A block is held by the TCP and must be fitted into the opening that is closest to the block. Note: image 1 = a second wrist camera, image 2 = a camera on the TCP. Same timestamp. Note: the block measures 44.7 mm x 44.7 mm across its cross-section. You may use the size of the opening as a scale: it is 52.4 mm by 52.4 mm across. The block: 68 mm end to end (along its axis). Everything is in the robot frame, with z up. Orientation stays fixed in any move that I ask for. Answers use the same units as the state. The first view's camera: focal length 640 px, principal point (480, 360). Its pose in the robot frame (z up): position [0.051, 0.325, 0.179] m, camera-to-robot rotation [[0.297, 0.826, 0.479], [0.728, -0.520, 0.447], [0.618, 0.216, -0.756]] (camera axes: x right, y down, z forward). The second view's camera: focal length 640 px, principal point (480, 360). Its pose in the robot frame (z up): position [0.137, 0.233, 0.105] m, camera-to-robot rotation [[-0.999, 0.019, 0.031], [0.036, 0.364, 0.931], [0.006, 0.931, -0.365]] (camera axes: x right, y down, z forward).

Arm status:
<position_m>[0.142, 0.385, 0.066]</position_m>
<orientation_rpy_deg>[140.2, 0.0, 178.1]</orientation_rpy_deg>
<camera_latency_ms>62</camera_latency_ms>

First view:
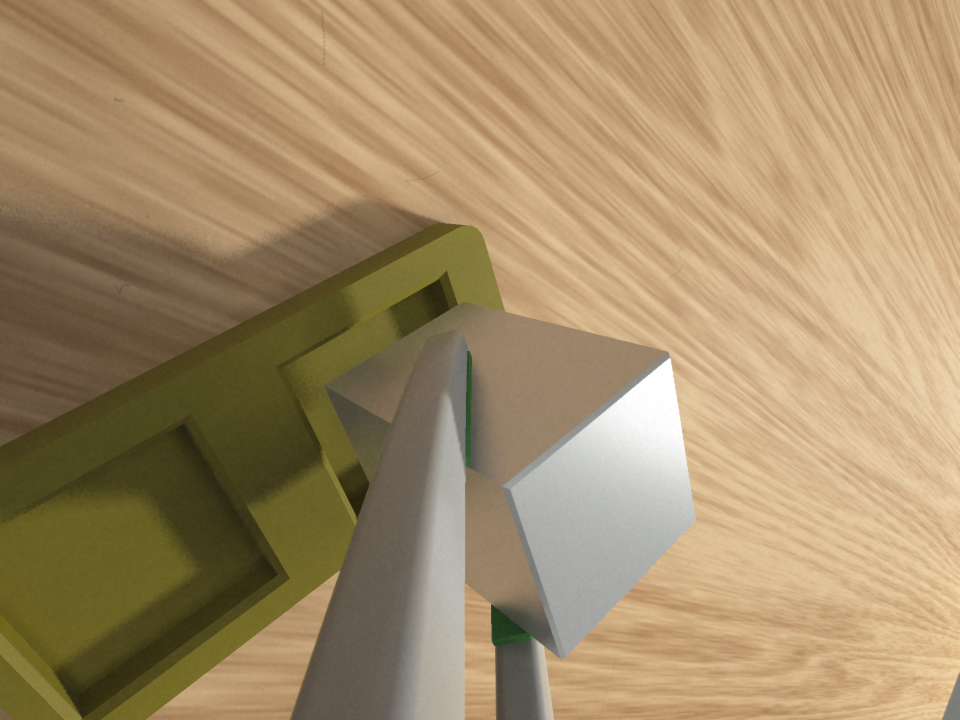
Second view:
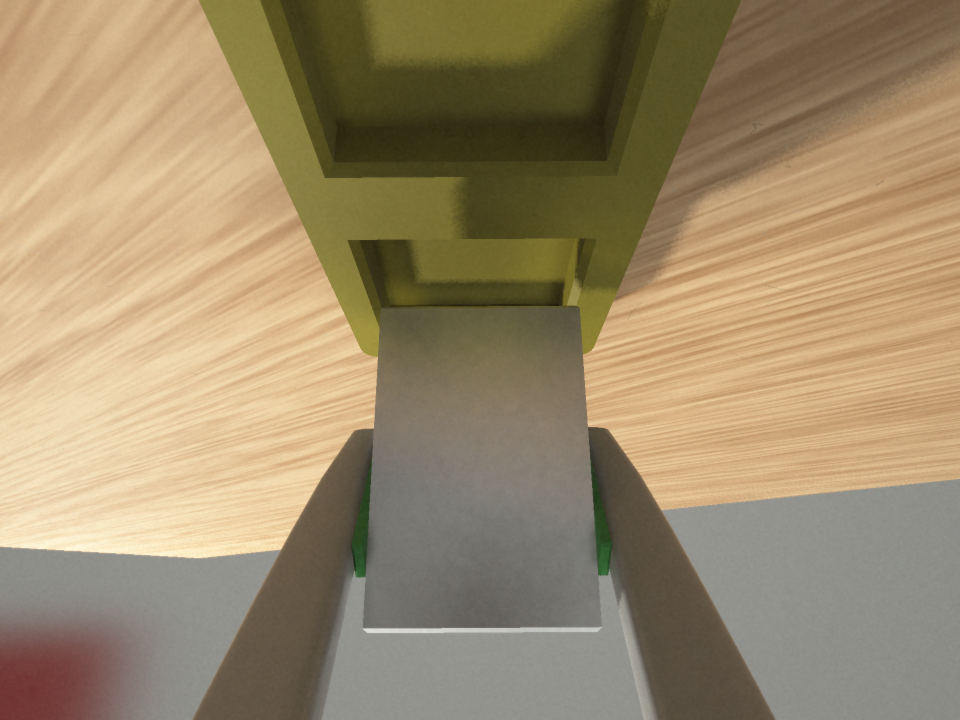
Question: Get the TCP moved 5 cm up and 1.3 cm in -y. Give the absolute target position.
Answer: [0.142, 0.372, 0.116]
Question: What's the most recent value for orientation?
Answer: [140.2, 0.0, 178.1]
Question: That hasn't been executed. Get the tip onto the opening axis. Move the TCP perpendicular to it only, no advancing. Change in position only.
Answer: [0.002, 0.001, 0.000]
